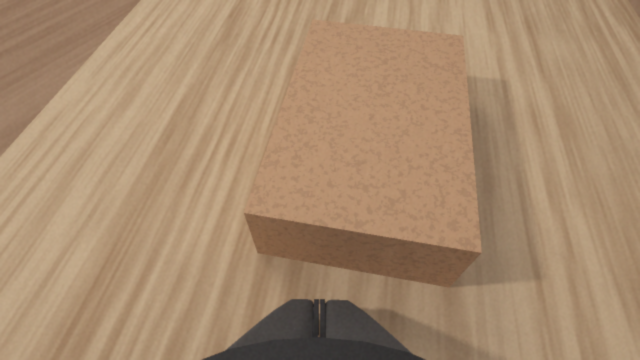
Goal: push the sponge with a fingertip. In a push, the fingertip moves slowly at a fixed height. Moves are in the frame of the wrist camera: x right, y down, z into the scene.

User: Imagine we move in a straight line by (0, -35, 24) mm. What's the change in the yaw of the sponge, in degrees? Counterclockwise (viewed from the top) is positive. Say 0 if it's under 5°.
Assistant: -6

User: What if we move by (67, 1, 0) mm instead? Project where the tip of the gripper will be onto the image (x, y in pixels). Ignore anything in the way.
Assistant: (537, 320)
